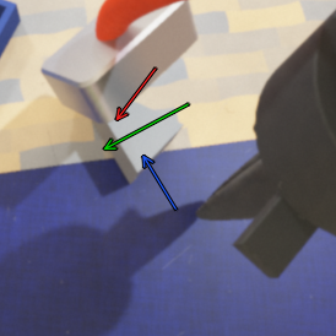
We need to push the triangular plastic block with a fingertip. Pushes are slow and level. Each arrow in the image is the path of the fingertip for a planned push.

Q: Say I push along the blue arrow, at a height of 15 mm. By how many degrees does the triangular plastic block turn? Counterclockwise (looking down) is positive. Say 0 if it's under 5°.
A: 0
